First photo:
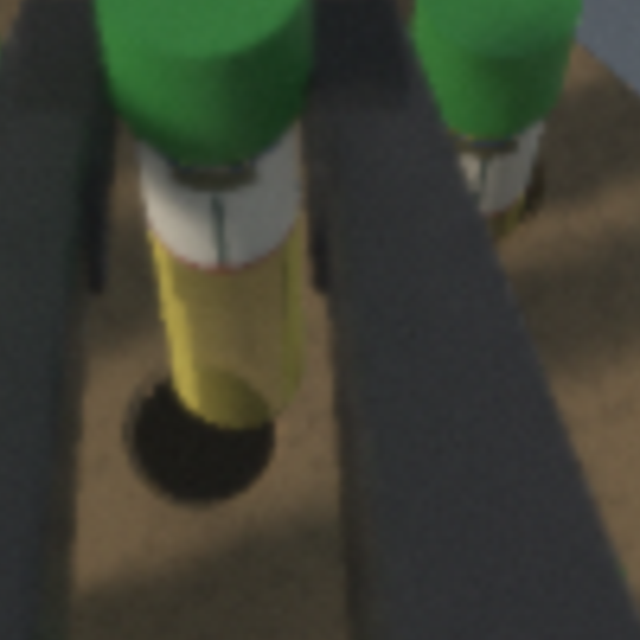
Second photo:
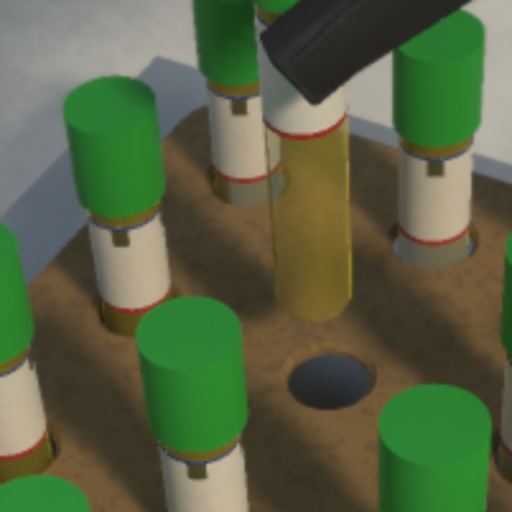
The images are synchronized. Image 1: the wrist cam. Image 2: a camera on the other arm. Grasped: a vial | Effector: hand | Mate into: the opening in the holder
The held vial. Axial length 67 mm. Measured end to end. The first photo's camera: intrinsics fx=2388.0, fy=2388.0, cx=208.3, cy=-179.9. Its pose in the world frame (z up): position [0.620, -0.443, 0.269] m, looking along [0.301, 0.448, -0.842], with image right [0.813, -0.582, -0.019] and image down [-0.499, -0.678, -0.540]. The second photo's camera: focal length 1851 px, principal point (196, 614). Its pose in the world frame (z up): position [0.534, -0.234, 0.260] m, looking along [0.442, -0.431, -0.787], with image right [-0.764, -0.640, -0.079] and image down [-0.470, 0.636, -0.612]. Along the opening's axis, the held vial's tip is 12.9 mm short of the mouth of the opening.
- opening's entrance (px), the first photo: (204, 429)
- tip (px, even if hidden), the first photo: (238, 367)
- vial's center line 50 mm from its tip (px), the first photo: (212, 90)
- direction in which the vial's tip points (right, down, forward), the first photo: [0.04, 0.55, 0.83]
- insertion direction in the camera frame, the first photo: [0.02, 0.54, 0.84]
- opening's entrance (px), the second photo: (328, 375)
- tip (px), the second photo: (314, 297)
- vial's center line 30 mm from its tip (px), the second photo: (305, 130)
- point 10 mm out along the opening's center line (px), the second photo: (327, 325)
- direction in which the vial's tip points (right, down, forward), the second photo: [0.09, 0.59, 0.80]
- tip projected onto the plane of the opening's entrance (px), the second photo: (316, 362)
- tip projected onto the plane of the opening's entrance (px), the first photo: (239, 419)
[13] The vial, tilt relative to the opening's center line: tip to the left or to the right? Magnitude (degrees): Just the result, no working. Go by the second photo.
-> right, 1°
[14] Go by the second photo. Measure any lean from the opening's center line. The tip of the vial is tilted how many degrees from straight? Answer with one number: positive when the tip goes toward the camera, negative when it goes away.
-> -2°
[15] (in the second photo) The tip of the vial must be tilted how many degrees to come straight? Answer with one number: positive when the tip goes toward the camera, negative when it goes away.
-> +2°
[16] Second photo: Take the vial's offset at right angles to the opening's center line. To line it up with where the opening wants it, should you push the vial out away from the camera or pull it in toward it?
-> Pull in
